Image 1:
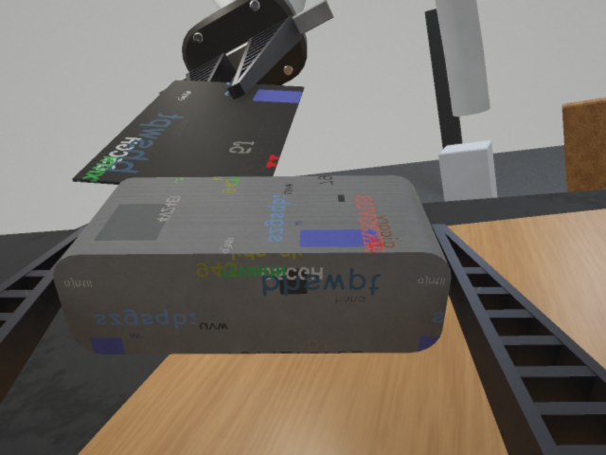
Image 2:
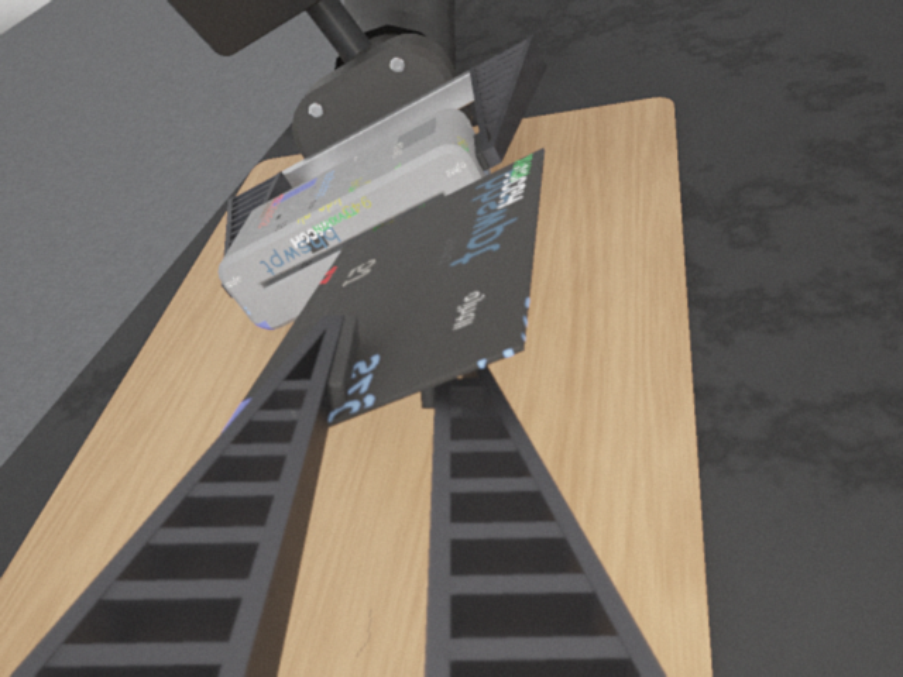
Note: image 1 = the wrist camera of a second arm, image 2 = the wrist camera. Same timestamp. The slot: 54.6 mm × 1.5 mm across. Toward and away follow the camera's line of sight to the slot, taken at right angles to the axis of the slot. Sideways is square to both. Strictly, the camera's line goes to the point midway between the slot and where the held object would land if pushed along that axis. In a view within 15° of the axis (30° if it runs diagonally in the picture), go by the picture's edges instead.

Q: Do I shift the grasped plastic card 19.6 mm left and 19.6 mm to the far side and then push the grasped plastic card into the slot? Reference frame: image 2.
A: No. Swing the grasped plastic card's rear end 8.0° right, pivoting on its tip. Then make that move, and push it straight in.
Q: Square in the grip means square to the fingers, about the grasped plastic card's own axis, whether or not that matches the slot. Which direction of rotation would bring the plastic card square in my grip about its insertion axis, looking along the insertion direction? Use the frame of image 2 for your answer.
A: Clockwise
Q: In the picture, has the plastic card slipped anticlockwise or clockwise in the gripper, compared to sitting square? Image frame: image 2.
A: anticlockwise
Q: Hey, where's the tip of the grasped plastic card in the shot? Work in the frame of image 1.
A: [167, 187]
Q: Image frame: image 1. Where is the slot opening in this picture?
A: [267, 214]
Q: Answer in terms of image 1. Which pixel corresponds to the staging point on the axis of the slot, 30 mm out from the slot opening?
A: [274, 167]
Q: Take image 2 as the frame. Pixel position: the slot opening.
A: [350, 243]
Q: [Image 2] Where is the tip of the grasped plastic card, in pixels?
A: [439, 200]
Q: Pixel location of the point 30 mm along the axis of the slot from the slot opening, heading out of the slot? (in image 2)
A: [334, 298]
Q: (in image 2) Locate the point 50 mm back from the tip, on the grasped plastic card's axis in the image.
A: [396, 298]
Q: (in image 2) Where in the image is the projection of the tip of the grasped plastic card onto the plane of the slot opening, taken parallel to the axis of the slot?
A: [439, 185]
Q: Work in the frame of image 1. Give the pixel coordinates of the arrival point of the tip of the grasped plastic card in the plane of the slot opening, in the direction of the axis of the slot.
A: [157, 204]
